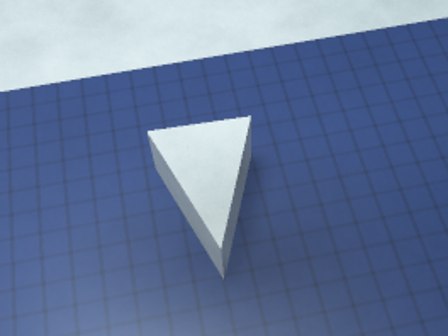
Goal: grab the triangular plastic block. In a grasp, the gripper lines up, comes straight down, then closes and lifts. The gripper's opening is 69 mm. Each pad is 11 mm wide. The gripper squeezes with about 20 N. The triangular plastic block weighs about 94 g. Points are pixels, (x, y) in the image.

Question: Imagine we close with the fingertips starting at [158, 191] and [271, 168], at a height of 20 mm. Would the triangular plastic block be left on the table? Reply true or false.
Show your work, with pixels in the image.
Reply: Way in: clear.
The fingers overlap it by 19 mm from their tips.
Width at the pads: 45 mm
Once gripped, the pads press on it about 20° from head-on.
Weight: about 94 g
Center of mass: [208, 181], 0 mm horizontally from the middle of where it's gripped
The pads can hold that.
Answer: false
